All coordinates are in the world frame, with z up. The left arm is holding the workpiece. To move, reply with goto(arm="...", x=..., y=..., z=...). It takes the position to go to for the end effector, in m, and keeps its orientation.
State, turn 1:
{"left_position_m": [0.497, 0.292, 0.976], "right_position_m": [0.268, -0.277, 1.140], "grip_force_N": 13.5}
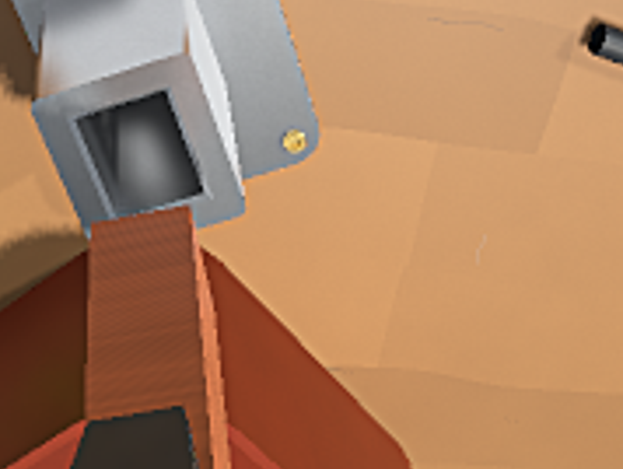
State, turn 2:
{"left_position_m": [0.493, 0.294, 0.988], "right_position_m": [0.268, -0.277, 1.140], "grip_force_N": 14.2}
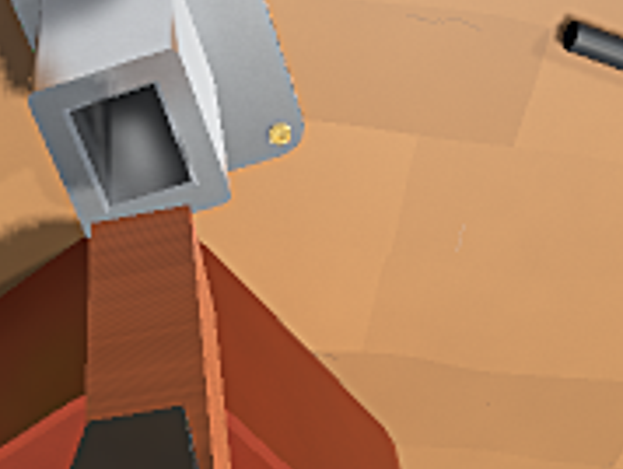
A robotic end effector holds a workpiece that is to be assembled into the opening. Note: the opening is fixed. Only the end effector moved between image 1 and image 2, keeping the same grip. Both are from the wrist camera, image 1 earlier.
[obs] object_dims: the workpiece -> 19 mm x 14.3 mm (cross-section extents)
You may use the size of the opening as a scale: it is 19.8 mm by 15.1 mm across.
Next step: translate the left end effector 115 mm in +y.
goto(arm="left", x=0.493, y=0.409, z=0.988)
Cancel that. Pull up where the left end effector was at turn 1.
[0.497, 0.292, 0.976]
